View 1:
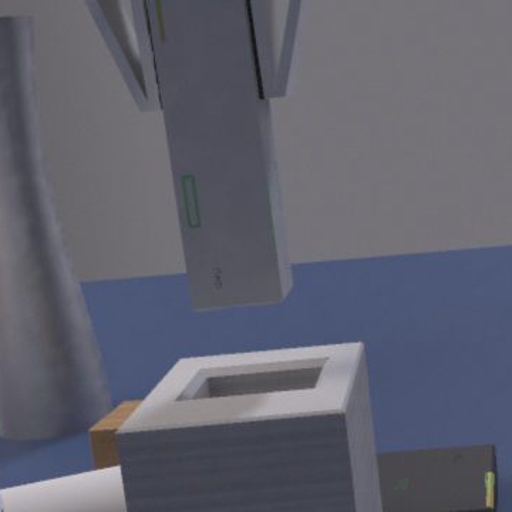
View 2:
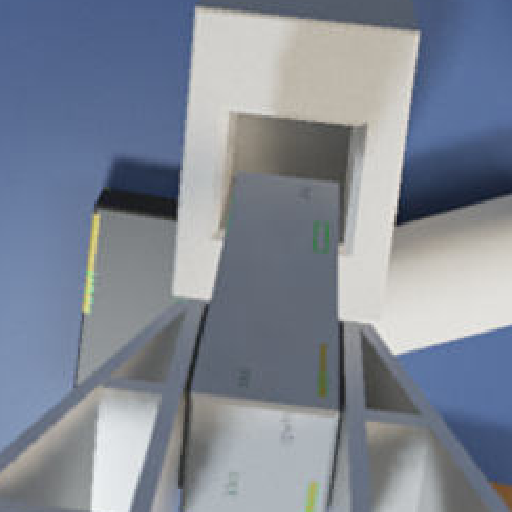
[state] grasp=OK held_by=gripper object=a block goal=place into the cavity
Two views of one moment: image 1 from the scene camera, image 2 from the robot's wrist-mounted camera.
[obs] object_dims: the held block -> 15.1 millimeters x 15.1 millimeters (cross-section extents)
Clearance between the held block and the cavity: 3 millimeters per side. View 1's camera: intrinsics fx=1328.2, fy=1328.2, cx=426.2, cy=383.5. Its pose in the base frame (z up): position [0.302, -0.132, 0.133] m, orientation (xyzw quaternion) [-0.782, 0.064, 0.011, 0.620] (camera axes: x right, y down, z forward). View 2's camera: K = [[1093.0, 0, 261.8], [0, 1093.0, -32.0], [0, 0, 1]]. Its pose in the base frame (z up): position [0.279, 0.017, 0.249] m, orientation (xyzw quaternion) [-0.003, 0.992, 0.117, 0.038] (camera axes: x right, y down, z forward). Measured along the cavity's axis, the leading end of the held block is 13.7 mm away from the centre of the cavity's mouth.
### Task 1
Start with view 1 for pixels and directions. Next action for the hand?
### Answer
It's lined up and straight, so slide it straight in.
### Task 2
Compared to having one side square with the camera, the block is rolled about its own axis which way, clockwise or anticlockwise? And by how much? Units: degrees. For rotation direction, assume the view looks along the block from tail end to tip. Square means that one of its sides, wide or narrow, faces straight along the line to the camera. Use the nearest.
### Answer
Clockwise, 10°
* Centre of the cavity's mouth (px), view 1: (256, 377)
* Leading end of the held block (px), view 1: (244, 299)
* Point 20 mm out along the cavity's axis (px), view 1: (241, 263)
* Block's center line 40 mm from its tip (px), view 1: (211, 58)
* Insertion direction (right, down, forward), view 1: [0.10, 0.97, 0.23]
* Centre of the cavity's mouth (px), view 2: (286, 182)
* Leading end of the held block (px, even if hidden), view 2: (283, 221)
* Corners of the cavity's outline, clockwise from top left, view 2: (228, 114), (359, 129), (344, 248), (217, 233)
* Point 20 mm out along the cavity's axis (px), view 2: (279, 240)
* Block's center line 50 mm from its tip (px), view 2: (260, 437)
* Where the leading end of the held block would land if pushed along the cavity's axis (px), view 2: (288, 183)
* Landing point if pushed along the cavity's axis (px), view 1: (254, 377)
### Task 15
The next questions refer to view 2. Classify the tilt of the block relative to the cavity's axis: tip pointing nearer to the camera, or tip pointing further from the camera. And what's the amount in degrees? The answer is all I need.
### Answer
0°
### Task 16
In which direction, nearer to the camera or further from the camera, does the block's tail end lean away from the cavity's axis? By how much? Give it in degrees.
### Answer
0°
